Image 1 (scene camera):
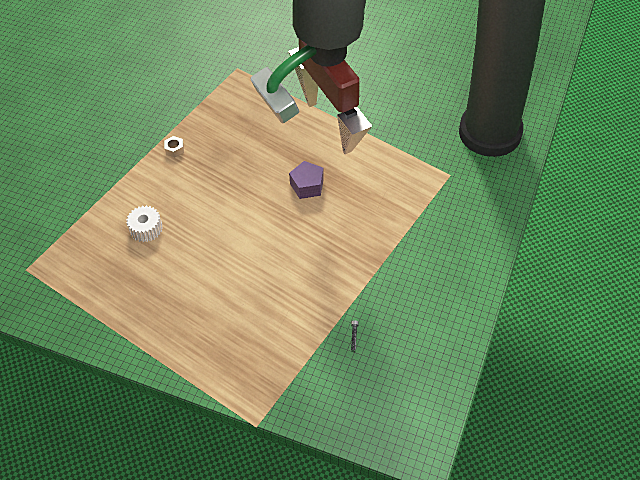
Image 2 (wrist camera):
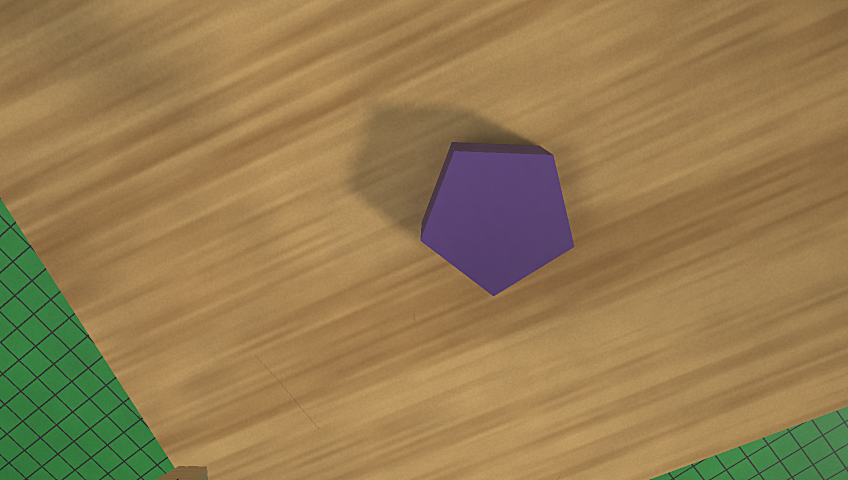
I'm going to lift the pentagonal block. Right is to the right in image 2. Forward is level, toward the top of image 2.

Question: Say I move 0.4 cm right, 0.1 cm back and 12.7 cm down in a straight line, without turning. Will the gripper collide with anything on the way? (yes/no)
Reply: yes
